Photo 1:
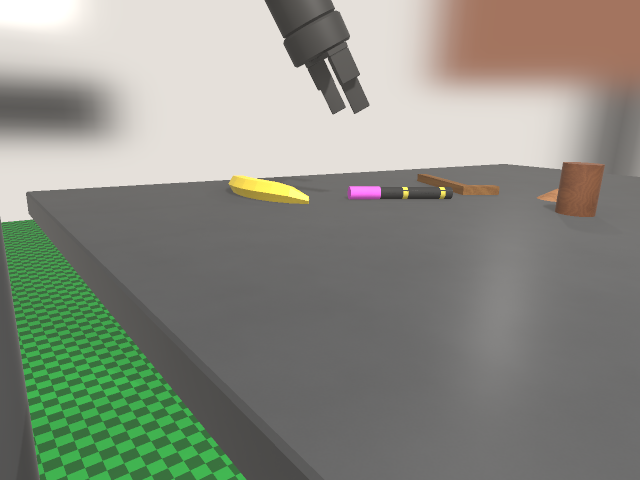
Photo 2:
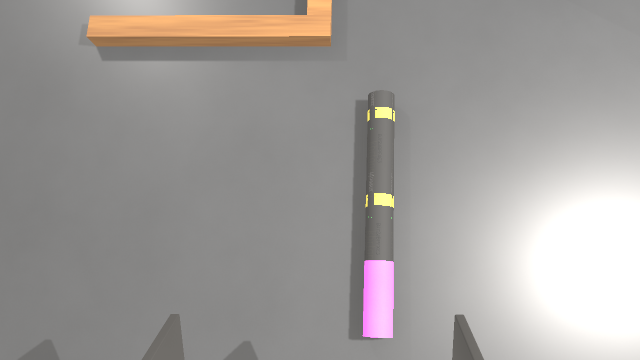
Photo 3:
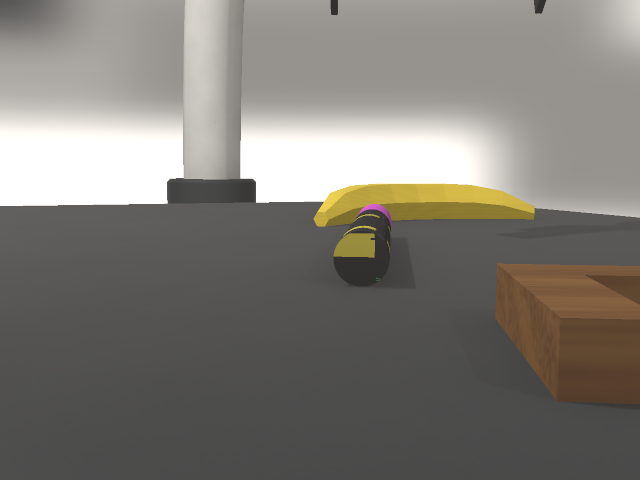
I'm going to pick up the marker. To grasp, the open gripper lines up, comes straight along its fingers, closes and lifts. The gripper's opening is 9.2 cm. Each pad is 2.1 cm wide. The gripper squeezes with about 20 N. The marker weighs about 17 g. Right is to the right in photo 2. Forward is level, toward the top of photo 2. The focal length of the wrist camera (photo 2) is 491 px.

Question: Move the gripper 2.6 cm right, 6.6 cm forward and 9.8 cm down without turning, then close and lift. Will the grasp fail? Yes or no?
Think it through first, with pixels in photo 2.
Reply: Open fingertips: (290, 207) and (453, 206)
Their height above the table: 1.2 cm
Way in: clear.
The fingers overlap it by 1.1 cm from their tips.
Width at the pads: 1.6 cm
Once gripped, the pads press on it about 5° from head-on.
Weight: about 17 g
Center of mass: (379, 209)
The pads can hold that.
Answer: No
